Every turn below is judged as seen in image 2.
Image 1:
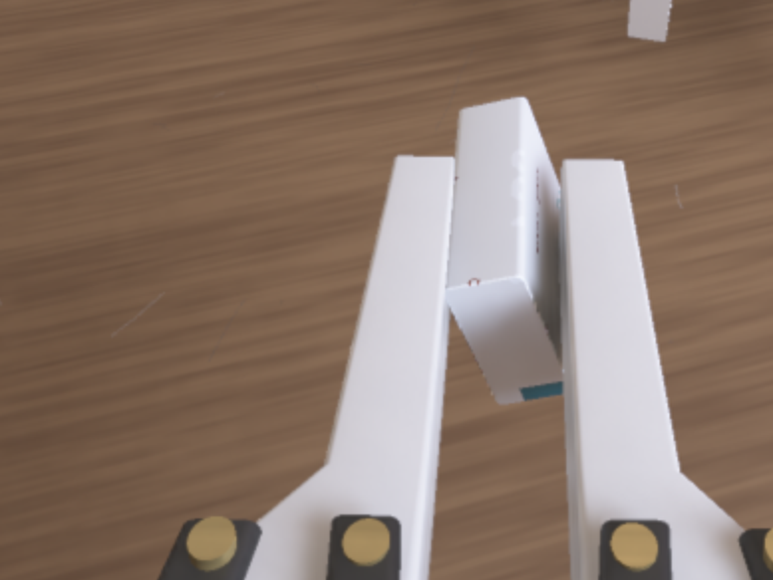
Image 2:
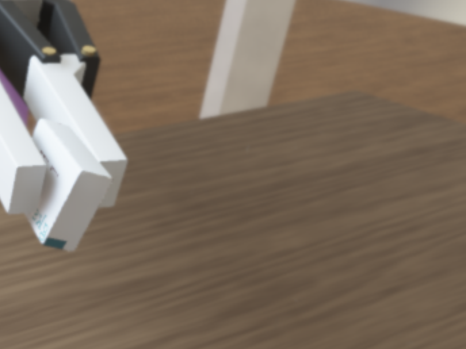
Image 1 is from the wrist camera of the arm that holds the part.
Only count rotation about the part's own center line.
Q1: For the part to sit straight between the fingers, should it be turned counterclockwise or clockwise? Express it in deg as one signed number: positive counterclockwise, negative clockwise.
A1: 17
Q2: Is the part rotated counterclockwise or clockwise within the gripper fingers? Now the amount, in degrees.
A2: clockwise, 17 degrees
